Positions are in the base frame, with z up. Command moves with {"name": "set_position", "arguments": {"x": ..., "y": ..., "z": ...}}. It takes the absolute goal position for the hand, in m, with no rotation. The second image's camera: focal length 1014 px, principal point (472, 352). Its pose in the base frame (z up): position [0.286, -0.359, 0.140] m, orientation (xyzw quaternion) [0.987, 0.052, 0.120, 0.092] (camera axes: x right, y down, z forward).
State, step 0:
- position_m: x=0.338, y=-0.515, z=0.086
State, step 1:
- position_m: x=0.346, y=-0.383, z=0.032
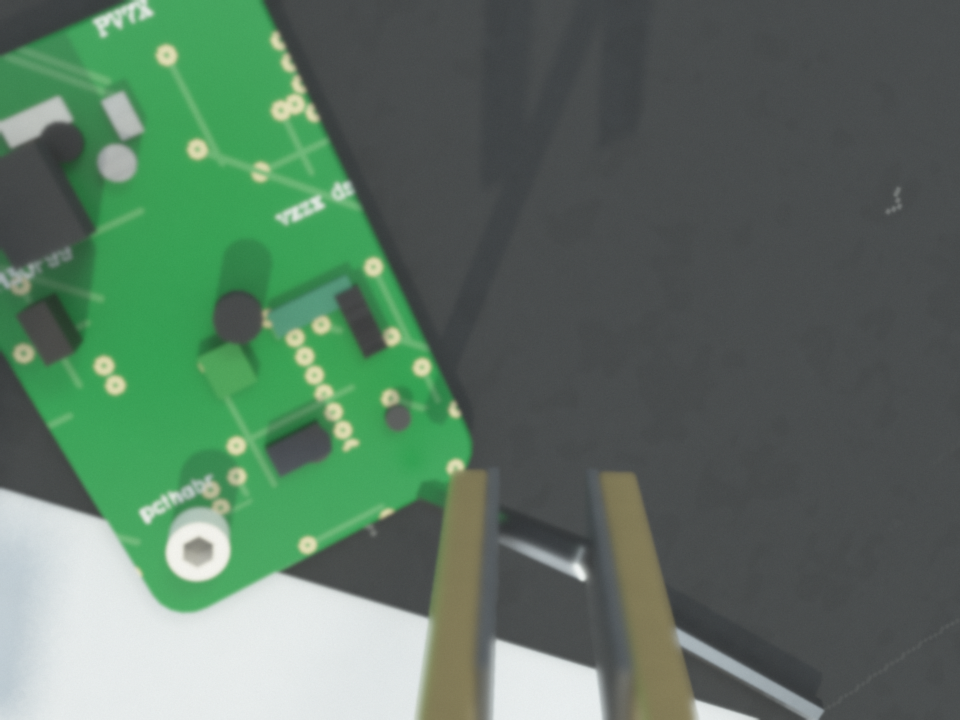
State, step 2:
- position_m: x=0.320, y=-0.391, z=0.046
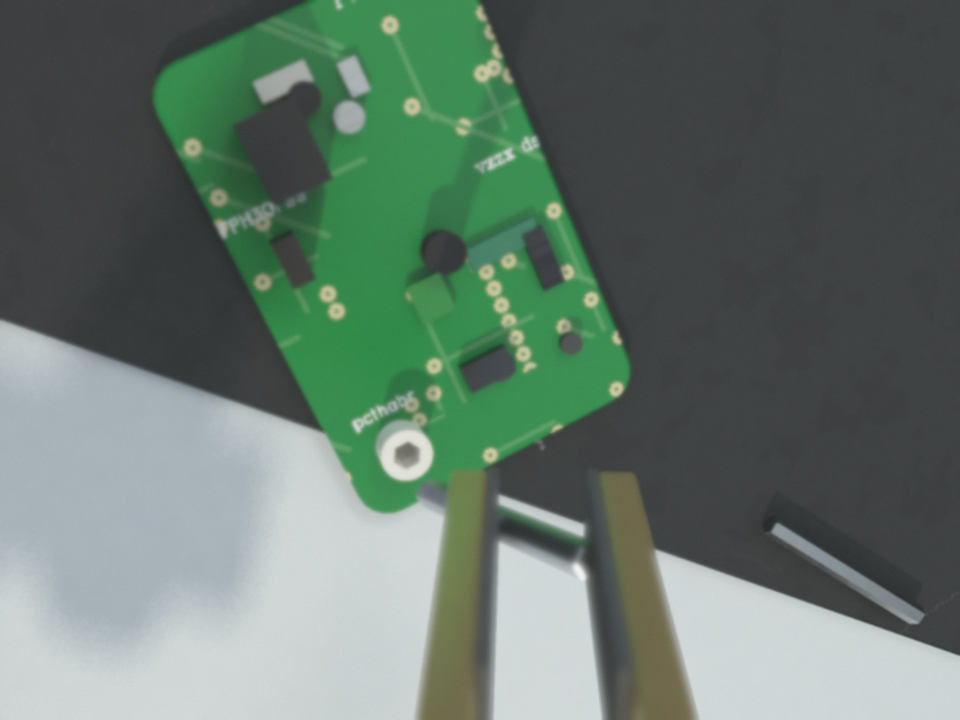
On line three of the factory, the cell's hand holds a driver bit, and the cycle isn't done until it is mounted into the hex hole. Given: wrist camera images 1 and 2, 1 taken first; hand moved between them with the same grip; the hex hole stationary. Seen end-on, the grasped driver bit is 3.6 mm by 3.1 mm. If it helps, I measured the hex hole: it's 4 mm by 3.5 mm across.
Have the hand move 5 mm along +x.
{"name": "set_position", "arguments": {"x": 0.325, "y": -0.391, "z": 0.046}}

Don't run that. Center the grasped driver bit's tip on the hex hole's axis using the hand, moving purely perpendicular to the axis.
{"name": "set_position", "arguments": {"x": 0.320, "y": -0.391, "z": 0.046}}

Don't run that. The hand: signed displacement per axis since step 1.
x=-0.026, y=-0.008, z=0.014
